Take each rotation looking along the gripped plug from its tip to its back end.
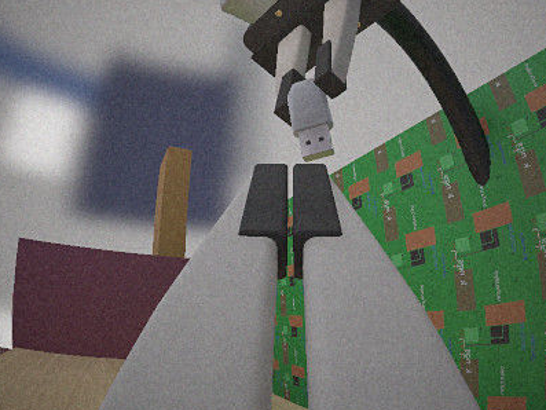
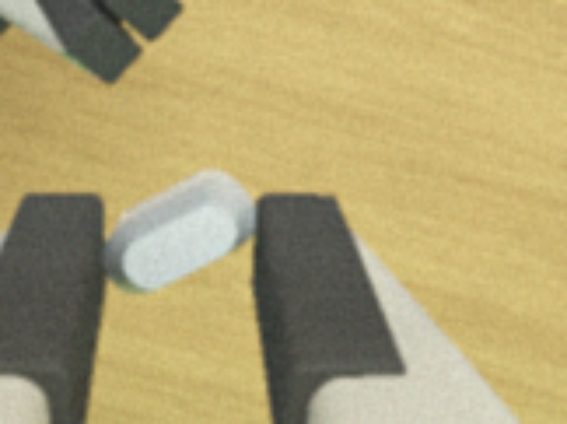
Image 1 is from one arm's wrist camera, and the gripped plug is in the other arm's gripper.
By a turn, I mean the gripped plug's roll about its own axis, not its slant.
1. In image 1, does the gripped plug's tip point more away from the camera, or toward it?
toward
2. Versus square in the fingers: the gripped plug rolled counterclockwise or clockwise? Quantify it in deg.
27 degrees clockwise
